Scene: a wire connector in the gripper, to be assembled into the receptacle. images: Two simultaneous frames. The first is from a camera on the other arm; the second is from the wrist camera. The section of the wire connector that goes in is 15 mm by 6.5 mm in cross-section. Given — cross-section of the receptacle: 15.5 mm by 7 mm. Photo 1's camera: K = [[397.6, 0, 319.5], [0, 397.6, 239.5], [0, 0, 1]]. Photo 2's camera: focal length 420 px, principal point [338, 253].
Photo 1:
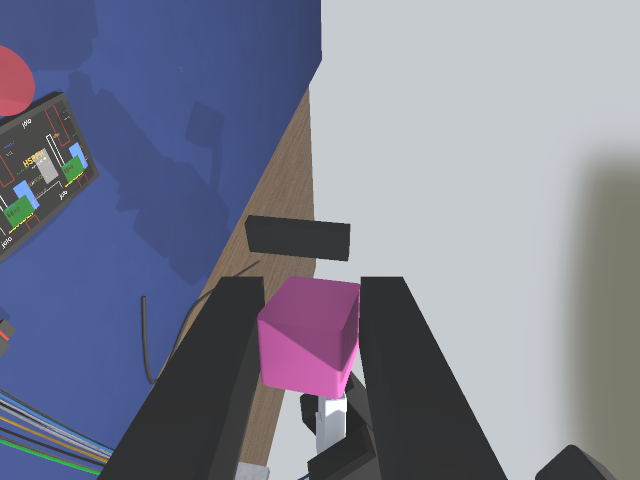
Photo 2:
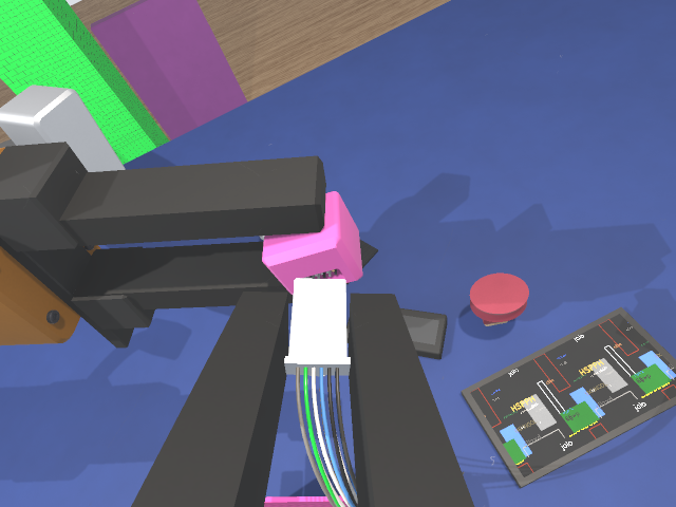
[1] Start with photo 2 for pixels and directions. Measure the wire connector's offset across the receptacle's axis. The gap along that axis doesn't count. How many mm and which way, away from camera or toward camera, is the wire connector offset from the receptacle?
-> 9.1 mm toward the camera.
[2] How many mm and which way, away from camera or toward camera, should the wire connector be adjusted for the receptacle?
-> 9.1 mm away from the camera.
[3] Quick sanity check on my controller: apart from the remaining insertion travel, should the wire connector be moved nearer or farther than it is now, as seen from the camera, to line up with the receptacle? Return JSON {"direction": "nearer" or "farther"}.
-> {"direction": "farther"}
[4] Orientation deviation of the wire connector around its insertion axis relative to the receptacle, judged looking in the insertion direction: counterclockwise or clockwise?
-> clockwise
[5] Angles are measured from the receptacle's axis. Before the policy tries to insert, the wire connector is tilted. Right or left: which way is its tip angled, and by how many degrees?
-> Right, 2 degrees
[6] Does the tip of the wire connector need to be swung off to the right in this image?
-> No.
